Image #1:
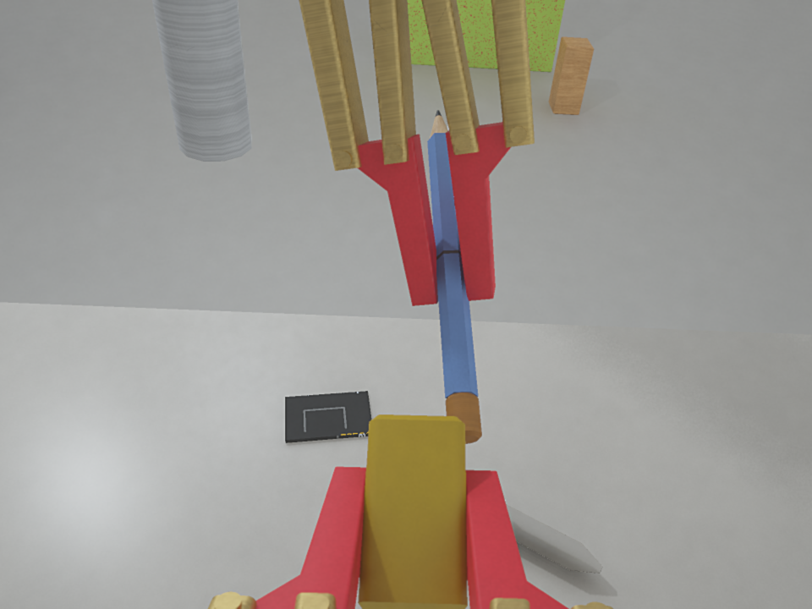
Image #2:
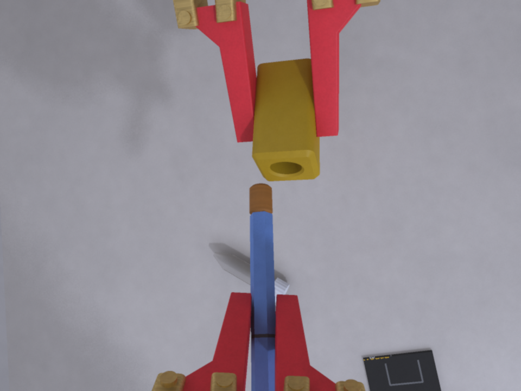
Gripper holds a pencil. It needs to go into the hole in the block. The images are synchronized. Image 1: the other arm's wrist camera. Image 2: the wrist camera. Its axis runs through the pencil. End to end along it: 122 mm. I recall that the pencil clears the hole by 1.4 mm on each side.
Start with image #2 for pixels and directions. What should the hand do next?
Tilt the pencil's tail end 4° to the left, pivoting on its leading end. Move the pencil 9.7 mm to the right and 14.6 mm nearer to the camera. Then slide it straight in.
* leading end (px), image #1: (465, 439)
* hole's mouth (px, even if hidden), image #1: (418, 428)
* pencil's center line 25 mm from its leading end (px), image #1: (458, 355)
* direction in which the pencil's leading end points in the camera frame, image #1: [0.04, 0.87, -0.49]
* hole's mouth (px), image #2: (285, 169)
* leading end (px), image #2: (260, 186)
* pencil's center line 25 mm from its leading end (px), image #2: (261, 246)
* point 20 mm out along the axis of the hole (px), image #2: (284, 220)
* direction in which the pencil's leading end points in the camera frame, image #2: [-0.02, -0.93, 0.37]
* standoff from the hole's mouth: 1.4 mm
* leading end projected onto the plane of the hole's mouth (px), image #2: (260, 183)
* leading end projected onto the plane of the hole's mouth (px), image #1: (465, 444)
